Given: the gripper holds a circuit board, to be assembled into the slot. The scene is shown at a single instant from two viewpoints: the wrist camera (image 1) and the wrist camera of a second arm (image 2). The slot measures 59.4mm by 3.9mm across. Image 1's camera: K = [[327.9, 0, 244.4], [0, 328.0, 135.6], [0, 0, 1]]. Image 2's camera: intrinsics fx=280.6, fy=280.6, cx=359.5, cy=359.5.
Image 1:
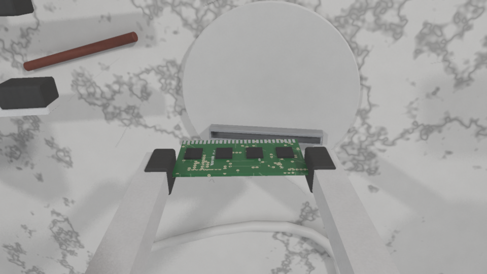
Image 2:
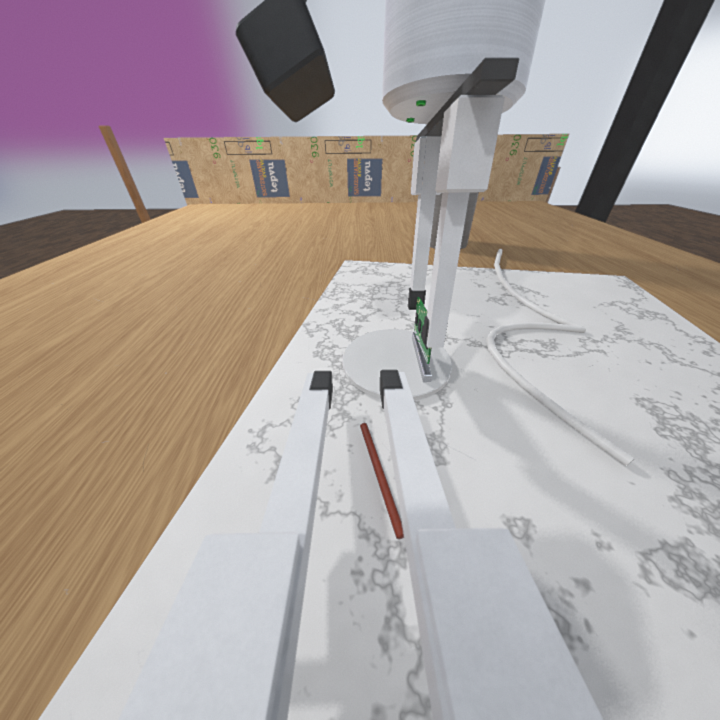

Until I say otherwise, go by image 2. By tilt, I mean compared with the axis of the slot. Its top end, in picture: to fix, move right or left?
right
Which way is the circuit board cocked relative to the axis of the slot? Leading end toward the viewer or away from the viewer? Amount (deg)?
Toward, 9°
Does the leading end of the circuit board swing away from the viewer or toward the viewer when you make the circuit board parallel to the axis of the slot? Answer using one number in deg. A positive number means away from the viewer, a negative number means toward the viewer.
9
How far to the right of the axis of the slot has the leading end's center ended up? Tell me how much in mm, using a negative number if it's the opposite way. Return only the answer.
-1.2
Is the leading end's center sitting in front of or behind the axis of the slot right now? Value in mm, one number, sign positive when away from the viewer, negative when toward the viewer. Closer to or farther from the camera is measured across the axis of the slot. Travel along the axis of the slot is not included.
-11.9
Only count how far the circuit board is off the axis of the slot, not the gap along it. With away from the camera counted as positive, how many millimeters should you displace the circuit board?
11.9 mm
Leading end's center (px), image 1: (240, 141)
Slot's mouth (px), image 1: (264, 137)
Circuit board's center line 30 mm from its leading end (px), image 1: (240, 173)
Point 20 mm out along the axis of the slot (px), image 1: (261, 155)
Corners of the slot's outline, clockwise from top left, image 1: (210, 131), (320, 137), (320, 143), (211, 137)
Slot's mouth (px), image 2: (421, 351)
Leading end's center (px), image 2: (420, 345)
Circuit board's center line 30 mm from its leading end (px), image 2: (425, 309)
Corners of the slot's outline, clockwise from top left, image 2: (413, 332), (418, 332), (430, 374), (425, 374)
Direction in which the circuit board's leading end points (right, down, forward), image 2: [0.00, 0.87, 0.50]
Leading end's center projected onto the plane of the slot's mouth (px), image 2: (418, 359)
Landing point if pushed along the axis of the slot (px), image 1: (243, 129)
